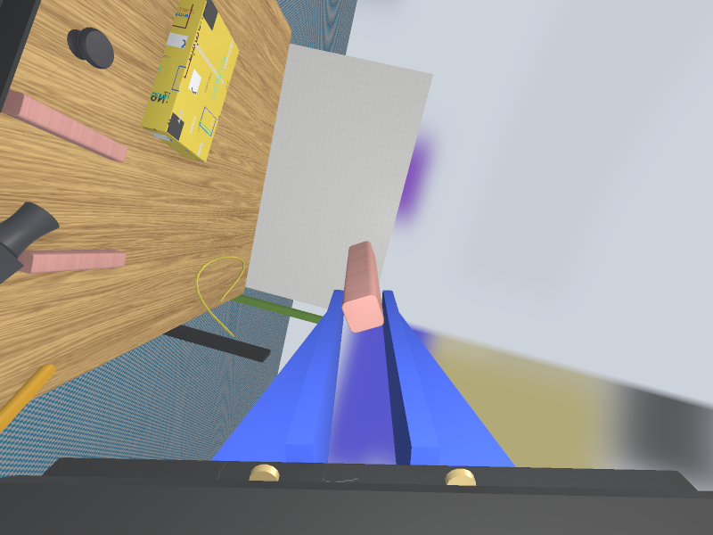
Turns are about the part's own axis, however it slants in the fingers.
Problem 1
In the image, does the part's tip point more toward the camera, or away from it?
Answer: Away
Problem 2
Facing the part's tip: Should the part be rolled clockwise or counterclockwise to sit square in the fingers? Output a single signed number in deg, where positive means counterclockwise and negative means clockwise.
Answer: 18.5
